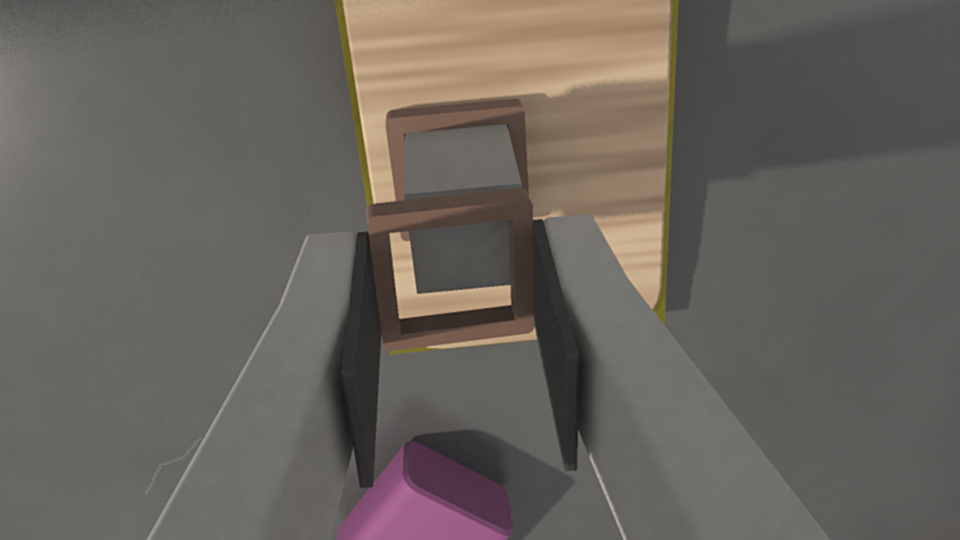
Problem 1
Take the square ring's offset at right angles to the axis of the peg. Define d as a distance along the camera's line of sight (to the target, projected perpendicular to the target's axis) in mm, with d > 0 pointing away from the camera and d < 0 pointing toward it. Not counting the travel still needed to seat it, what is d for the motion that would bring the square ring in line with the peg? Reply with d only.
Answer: -4
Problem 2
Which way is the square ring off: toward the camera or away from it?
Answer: Away from the camera, 4 mm.
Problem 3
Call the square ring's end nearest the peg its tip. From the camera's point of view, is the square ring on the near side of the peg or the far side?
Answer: The far side.
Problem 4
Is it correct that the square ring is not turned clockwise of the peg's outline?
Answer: No
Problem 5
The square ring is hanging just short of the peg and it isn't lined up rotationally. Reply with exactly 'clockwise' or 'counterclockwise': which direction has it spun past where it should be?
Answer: clockwise
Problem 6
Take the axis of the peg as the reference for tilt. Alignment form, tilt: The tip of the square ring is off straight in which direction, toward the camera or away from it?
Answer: The tip is off straight by 1.7° toward the camera.
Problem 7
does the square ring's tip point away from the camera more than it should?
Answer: no
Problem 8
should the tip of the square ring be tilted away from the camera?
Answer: yes
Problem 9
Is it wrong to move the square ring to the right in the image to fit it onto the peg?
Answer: No
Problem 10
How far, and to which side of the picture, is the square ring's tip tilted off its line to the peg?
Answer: 4.9° to the left
